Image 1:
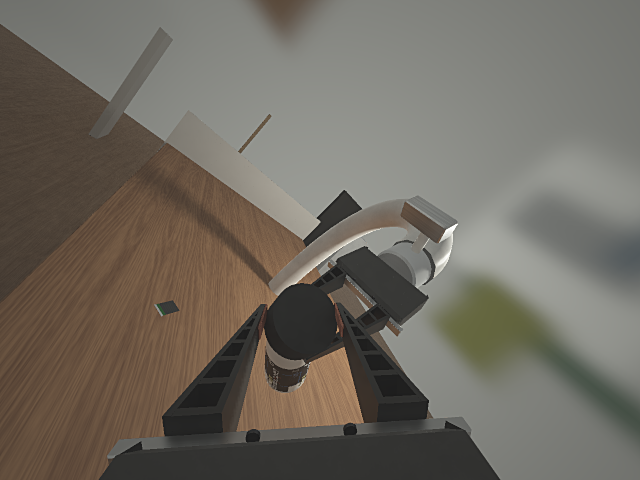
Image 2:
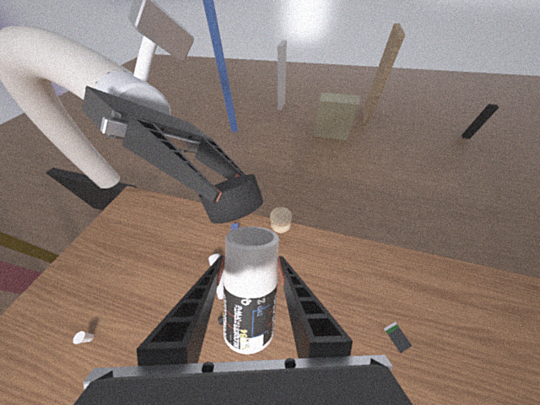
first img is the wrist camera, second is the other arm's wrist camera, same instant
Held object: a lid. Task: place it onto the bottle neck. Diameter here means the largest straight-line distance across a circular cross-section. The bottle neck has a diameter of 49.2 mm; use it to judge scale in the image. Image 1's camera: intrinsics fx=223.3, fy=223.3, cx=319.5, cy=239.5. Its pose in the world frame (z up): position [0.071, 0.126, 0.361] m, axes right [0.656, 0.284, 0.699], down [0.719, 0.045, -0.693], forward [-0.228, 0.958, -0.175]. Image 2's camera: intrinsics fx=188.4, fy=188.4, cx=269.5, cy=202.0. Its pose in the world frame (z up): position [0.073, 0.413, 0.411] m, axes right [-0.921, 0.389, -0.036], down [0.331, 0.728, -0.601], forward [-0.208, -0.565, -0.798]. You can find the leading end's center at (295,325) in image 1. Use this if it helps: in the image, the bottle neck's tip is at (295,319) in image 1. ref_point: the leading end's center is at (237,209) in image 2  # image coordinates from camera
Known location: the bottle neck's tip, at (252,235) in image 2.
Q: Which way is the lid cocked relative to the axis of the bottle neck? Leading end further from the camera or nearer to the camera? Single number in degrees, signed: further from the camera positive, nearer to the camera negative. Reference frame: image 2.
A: 4
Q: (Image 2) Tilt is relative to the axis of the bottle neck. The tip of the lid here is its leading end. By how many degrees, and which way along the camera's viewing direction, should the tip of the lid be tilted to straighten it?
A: 4° toward the camera
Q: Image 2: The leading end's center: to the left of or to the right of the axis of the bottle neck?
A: left
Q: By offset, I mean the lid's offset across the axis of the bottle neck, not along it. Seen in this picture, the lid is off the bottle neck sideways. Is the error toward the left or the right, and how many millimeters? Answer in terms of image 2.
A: Toward the left, 15 mm
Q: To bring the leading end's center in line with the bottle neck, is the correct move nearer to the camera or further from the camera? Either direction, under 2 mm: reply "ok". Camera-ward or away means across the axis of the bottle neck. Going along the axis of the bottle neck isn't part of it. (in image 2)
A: nearer
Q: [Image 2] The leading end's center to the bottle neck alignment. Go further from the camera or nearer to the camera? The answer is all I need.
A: nearer
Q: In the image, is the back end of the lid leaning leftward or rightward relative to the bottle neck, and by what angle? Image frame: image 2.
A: Leftward, 21°
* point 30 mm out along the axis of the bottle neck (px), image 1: (298,299)
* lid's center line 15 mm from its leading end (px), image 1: (302,319)
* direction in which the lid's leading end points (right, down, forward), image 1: [-0.43, 0.55, 0.71]
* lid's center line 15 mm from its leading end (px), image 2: (231,195)
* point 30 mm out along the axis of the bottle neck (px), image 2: (253,204)
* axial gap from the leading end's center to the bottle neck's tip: 22 mm
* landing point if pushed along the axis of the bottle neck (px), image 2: (236,230)
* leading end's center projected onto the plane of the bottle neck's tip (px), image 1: (292,338)
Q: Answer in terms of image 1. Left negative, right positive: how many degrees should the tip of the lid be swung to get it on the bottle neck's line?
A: 17°
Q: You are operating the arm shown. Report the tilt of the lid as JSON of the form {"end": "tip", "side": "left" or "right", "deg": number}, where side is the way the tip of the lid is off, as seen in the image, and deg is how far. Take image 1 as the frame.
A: {"end": "tip", "side": "left", "deg": 17}
